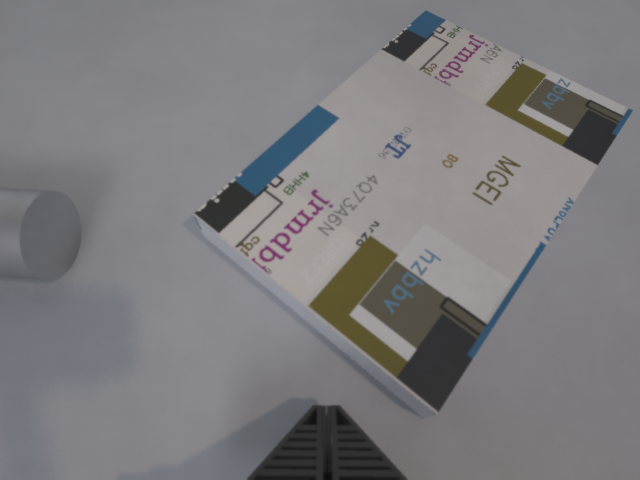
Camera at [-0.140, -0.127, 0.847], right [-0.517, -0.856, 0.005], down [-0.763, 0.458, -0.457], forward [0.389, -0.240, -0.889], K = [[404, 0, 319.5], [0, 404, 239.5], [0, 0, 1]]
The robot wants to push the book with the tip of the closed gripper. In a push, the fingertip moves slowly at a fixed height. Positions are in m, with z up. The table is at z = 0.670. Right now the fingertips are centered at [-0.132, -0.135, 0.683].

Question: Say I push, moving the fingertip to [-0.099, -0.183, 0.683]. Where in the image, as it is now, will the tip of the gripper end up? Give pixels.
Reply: [378, 282]

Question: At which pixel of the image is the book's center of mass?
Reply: [424, 171]

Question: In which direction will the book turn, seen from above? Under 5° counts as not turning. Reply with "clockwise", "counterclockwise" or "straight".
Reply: straight

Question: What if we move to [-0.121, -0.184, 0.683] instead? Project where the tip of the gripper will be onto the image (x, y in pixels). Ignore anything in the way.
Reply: [412, 323]

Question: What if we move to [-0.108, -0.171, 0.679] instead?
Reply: [367, 315]

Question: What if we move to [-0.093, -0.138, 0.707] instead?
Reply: [276, 304]

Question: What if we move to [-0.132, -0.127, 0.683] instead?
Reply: [306, 429]

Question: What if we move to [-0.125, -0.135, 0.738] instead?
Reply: [316, 376]
